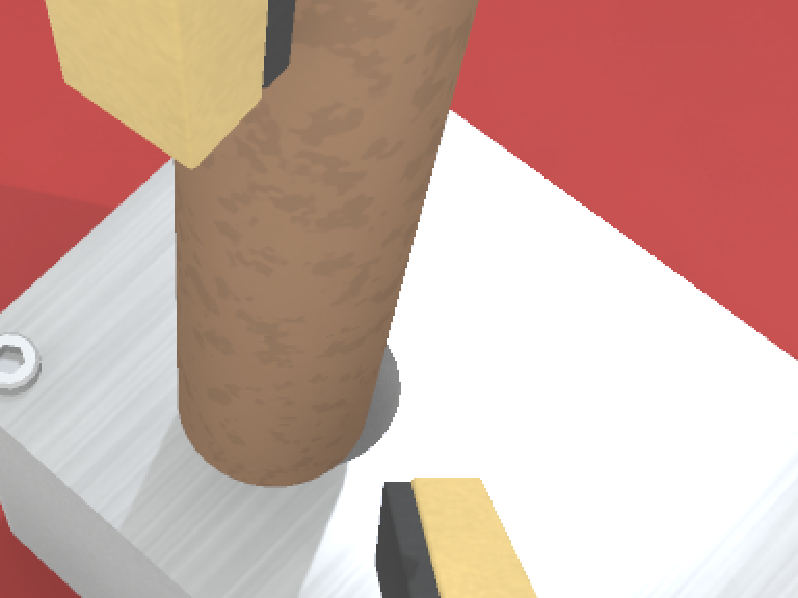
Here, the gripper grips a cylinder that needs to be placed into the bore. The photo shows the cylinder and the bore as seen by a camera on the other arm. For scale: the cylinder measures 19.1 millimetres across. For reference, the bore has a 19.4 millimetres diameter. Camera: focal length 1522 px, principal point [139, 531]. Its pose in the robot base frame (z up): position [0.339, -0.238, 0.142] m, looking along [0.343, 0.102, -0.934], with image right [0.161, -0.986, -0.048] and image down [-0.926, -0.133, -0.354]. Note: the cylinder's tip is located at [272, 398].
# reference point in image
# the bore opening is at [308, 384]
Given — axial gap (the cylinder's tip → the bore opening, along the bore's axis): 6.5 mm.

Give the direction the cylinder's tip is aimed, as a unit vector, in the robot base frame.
[0.01, 0.02, -1.00]

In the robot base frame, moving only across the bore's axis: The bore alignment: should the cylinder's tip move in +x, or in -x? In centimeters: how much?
+x, 0.53 cm

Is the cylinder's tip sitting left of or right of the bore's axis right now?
Left

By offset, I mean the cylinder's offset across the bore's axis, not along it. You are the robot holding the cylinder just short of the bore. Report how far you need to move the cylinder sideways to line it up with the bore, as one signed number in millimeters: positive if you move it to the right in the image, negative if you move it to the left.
+3.5 mm

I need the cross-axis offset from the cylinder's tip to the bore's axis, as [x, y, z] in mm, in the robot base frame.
[5.3, -3.3, 0.0]

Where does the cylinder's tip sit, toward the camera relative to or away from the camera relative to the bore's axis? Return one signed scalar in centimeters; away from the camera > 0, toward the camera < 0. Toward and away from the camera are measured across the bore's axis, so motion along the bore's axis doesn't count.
-0.52

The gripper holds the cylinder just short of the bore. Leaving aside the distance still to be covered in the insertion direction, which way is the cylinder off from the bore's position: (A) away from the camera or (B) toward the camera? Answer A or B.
B

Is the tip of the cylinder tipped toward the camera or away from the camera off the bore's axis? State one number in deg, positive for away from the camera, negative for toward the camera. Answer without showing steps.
1

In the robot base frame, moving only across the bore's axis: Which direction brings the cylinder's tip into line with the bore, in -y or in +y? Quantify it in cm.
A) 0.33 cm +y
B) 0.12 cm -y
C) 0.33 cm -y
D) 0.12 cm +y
C

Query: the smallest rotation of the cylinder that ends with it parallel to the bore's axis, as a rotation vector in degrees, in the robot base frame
[-1, 1, 0]

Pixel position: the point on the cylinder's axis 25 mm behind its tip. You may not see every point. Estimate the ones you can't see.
[288, 273]

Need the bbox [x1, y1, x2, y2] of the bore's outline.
[216, 303, 400, 468]

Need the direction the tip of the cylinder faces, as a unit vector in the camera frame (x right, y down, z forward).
[0.03, 0.34, 0.94]

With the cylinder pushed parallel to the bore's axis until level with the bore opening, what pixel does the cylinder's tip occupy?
[270, 425]
